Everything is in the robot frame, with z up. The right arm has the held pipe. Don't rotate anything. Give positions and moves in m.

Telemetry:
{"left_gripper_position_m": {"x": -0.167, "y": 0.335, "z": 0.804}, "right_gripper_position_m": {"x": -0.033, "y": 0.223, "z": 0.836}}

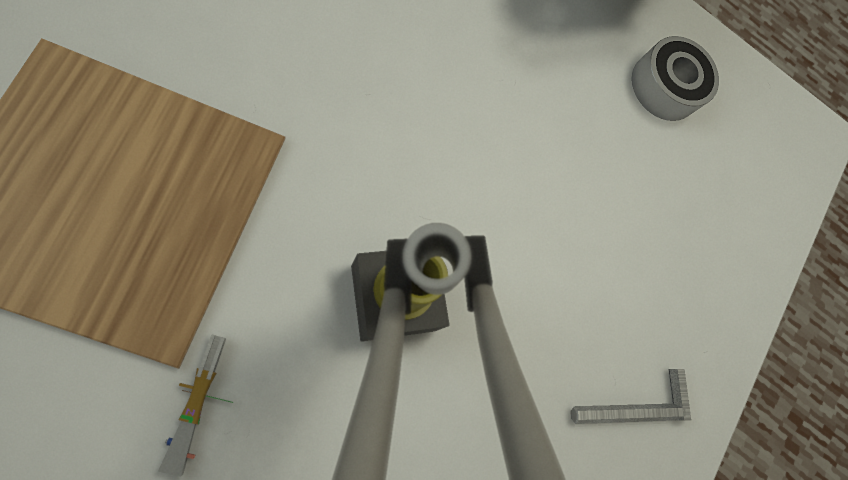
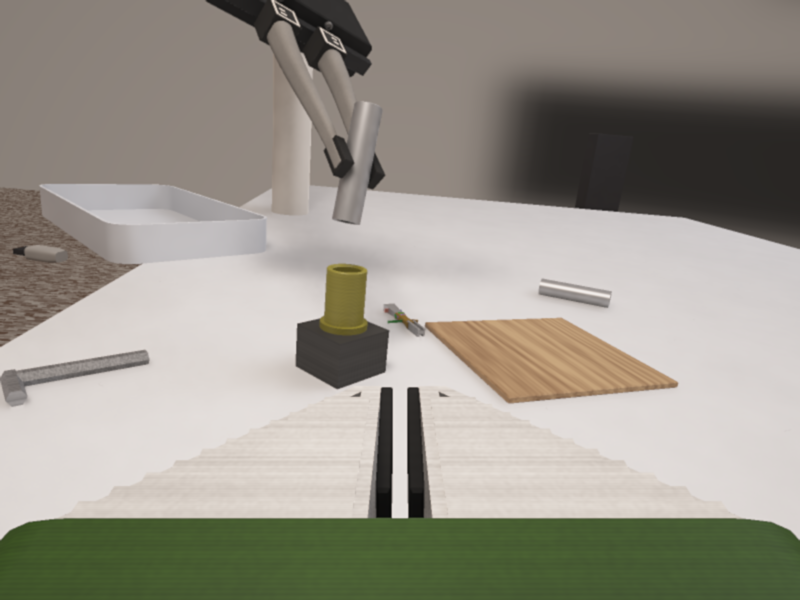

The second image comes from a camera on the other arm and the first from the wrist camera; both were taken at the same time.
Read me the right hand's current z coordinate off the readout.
0.836
